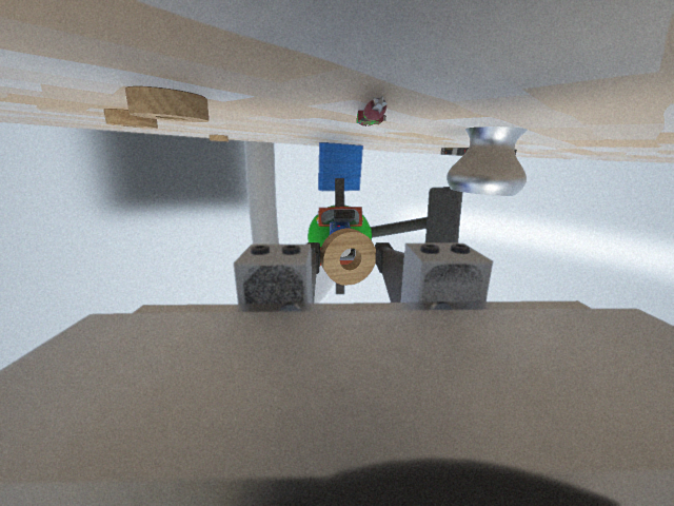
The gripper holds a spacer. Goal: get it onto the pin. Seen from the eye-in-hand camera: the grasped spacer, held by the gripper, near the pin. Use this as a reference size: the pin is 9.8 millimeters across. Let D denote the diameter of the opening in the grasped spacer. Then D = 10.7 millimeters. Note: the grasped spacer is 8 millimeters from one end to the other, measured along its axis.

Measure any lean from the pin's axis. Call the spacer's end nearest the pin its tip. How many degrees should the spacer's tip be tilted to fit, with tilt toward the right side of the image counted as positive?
16°
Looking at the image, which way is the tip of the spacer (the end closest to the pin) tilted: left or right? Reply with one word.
left
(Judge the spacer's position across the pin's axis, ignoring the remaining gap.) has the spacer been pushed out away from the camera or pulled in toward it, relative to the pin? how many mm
pulled in toward the camera, 4.8 mm
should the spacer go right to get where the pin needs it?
no
